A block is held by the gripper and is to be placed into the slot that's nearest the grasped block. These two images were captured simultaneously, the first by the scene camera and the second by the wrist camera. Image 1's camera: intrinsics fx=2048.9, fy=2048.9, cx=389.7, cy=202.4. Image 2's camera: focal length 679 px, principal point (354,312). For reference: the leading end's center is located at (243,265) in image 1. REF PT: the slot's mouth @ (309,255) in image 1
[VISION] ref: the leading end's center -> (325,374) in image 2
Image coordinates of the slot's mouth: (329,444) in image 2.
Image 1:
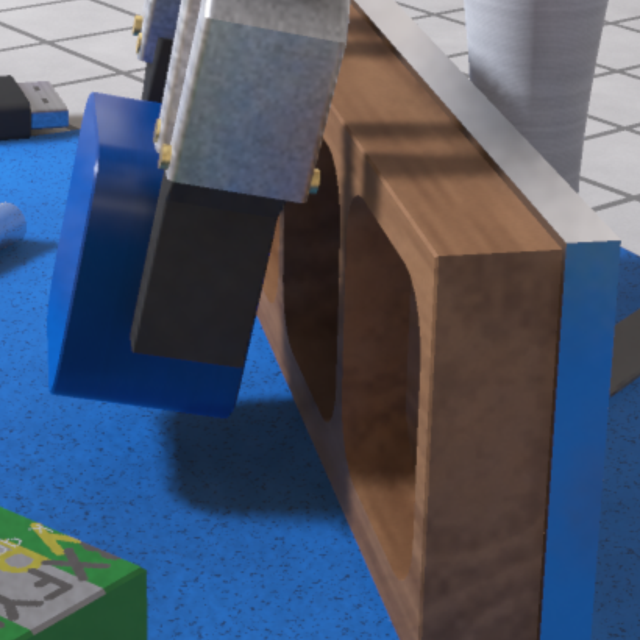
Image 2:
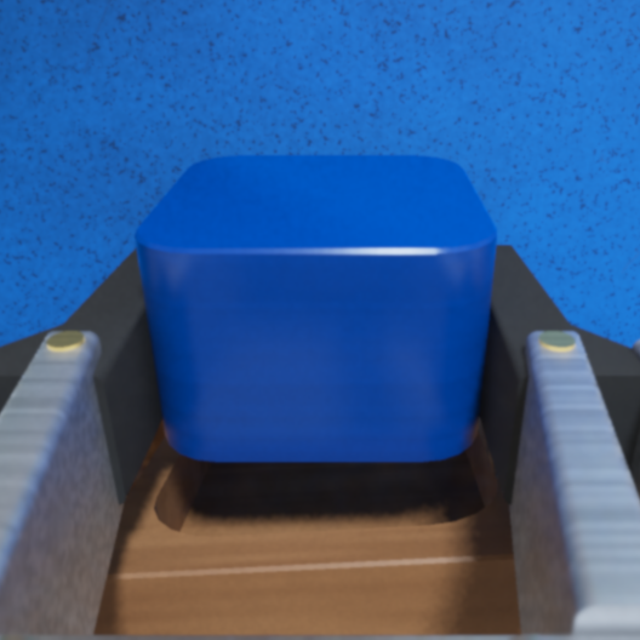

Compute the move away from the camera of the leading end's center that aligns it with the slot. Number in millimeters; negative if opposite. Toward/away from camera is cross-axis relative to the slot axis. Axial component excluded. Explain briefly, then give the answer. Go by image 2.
Image 2: leading end at (325,374), slot at (329,444)
Image 1: leading end at (243,265), slot at (309,255)
Let g be the gap along the axis, d the offset away from image 2's camera, and s the offset to the right in image 2
s ≈ 0.2 mm
In image 2 it looks 12.9 mm out along the axis: 0.9 g + 0.44 d = 12.9
In image 1 it looks 1.4 mm across the axis (down is positive): 0.96 d - 0.3 s = 1.4
Solving: g = 13.6 mm, d = 1.5 mm
Final answer: -1.5
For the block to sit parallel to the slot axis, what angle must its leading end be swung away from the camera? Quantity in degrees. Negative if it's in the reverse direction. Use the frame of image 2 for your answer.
-12
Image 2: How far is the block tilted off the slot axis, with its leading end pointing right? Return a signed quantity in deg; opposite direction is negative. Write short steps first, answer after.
Leading end at (325,374)
30 mm back along its center line: (322,223)
If it were straight, that would be at (313,215)
The difference has a component of 8.2 px right
At about 5.79 px/mm, that's 8.2 / 5.79 = 1.4 mm
Its rear end leans asin(1.4 / 30) = 3° that way, so its leading end points left
Final answer: -3
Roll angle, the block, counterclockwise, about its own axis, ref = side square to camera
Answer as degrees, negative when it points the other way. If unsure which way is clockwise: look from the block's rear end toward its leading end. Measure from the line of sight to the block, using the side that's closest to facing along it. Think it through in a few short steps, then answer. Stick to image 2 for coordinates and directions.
Across its leading end, its midline runs from (187,374) to (463,374)
Square to the camera, that would run from (186,378) to (462,371)
So it's rolled about 3° clockwise
Final answer: -3
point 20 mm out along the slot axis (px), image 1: (212,260)
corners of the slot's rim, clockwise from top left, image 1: (286,80), (342,166), (334,444), (281,330)
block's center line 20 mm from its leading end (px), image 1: (146,250)
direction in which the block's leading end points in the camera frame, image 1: [0.96, 0.16, 0.23]
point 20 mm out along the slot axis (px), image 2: (322,345)
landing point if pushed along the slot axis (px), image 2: (330,440)
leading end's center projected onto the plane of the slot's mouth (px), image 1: (309,262)
